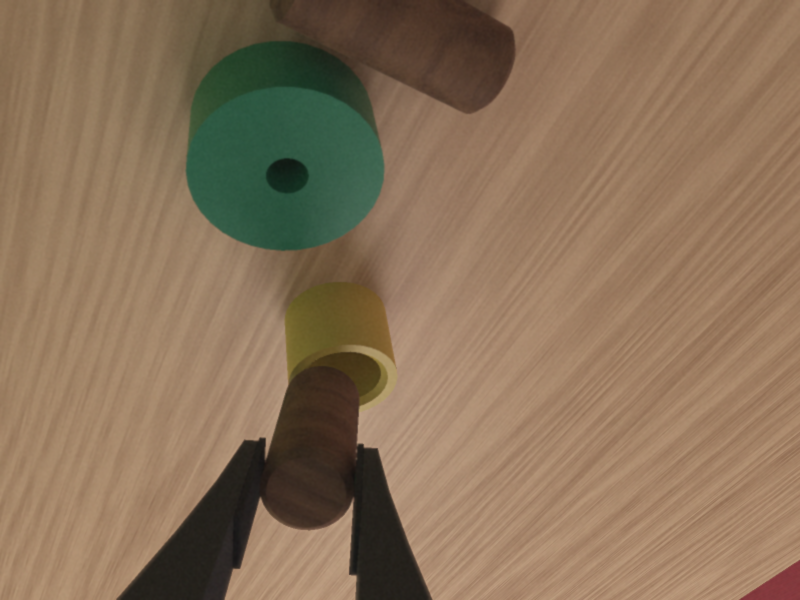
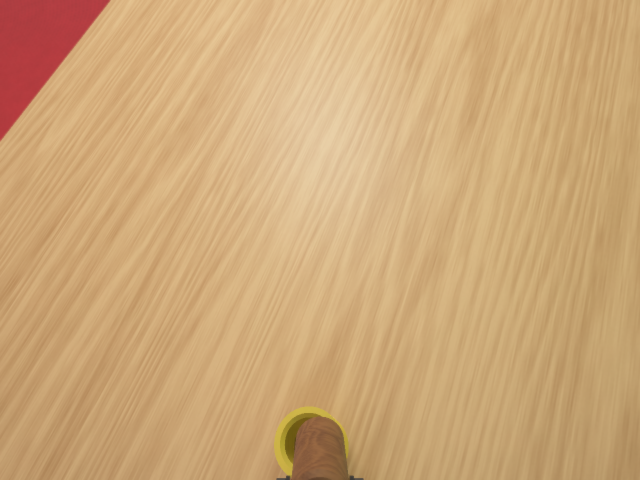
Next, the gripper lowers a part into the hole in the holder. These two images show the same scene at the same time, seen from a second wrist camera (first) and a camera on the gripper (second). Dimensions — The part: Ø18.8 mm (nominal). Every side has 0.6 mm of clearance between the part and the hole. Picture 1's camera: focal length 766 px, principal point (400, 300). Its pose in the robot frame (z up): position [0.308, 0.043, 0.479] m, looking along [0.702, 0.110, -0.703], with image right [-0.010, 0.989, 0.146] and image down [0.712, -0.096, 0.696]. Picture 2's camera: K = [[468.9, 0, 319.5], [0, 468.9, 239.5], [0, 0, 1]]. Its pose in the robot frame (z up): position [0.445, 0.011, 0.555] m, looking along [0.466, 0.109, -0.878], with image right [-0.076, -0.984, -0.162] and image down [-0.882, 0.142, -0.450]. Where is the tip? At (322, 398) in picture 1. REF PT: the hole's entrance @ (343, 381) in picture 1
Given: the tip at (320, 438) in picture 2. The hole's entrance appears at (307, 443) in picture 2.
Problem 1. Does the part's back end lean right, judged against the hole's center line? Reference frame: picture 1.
no
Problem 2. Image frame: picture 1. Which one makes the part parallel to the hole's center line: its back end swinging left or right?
right
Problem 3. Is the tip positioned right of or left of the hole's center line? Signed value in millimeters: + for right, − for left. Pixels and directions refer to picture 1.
-5.6
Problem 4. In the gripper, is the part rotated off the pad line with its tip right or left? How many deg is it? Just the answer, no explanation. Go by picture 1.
0°
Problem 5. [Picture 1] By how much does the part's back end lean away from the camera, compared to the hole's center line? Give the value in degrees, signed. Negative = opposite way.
-28
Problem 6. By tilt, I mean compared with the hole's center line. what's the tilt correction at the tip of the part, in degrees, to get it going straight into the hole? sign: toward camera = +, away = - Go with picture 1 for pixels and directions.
+28°
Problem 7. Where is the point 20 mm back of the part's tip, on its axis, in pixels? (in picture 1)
(316, 434)
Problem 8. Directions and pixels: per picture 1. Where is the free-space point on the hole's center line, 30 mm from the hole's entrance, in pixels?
(355, 483)
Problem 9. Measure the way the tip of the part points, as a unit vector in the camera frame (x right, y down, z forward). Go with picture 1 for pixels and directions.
[-0.02, -0.29, 0.96]
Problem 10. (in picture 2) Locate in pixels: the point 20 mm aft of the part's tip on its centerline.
(320, 462)
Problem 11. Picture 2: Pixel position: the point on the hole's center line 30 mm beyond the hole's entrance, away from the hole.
(291, 437)
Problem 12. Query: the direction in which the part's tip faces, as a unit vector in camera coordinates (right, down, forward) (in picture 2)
[0.00, 0.00, 1.00]
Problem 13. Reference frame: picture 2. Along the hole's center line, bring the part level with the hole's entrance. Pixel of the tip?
(321, 439)
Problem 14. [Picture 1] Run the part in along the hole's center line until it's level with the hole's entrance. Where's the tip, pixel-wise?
(321, 386)
